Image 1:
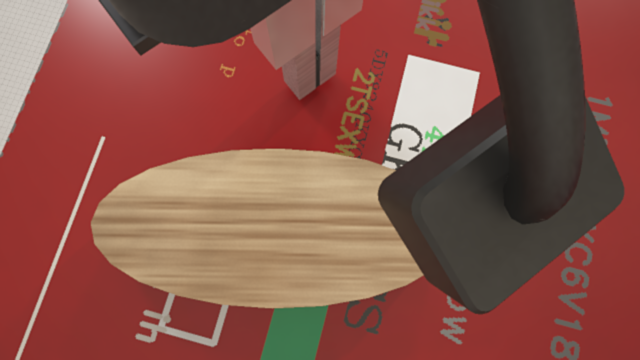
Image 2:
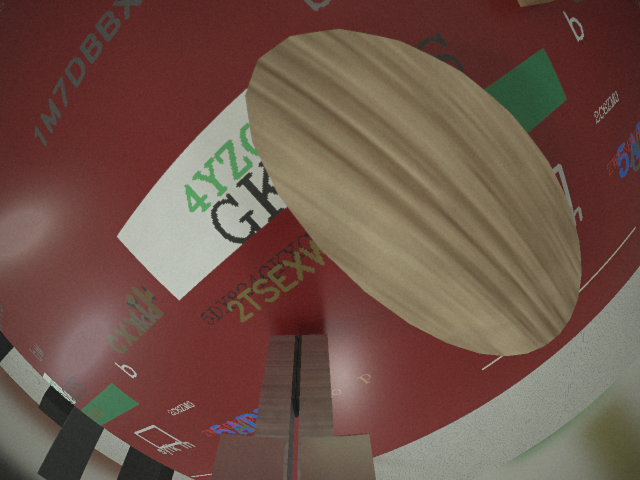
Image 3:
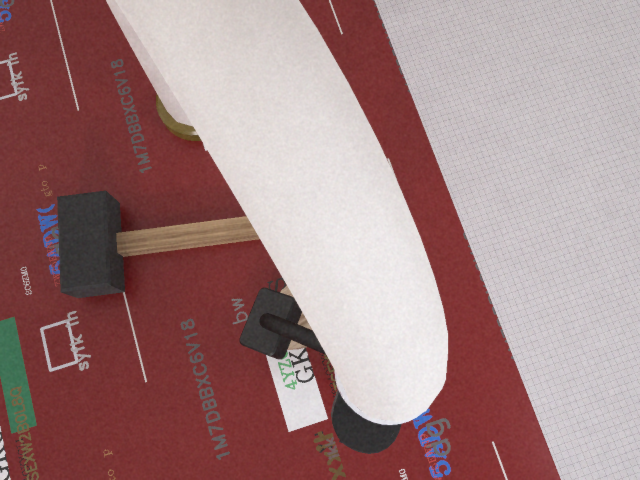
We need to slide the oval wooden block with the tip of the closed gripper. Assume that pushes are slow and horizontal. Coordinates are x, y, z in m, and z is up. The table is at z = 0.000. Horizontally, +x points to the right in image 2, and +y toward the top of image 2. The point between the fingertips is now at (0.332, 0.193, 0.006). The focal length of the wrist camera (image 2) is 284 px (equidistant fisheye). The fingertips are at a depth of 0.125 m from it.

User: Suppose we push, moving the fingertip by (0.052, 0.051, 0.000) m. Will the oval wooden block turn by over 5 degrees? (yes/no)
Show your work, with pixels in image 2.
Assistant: The push goes from (299, 346) to (427, 243).
In image 2, it goes mostly right.
The center of mass is at (466, 229). Projected to the push's height, it's at (457, 222).
The push's line passes through the center of mass.
Pushing right, through the center of mass, slides it with almost no turn.
Answer: no
